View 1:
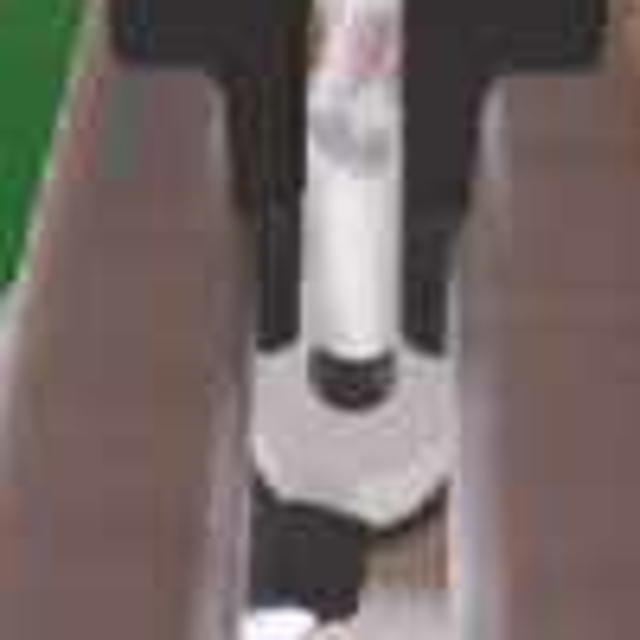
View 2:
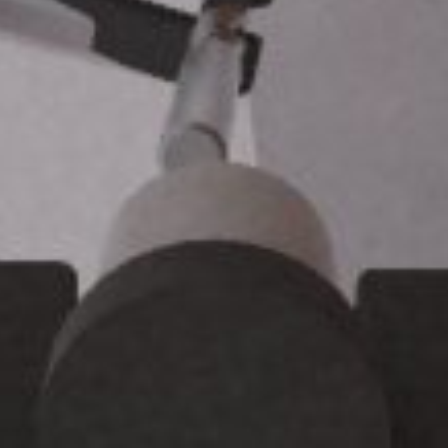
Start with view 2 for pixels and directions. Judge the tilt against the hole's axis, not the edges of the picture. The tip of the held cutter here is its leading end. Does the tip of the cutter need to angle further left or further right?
Further right
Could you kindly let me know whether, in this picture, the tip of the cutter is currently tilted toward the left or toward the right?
The tip is tilted toward the left.
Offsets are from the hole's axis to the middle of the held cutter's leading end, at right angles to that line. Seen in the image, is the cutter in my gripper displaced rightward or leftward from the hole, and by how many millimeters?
Leftward, 2.5 mm
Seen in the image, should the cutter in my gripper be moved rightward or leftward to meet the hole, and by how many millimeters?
Rightward, 2.5 mm
